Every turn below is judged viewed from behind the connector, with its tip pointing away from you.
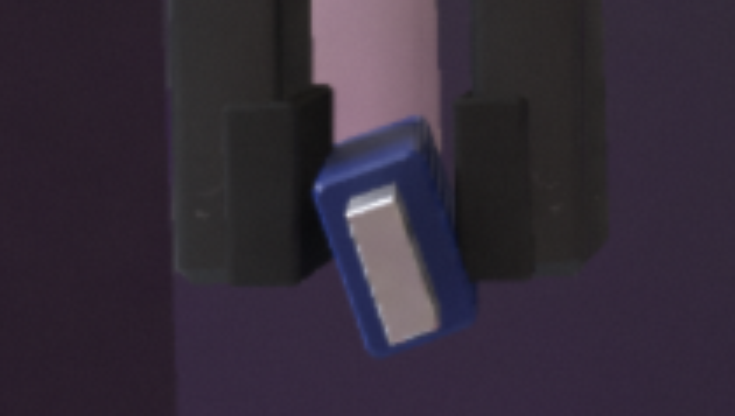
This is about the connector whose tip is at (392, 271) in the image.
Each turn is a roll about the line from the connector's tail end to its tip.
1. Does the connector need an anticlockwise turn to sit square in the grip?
Yes
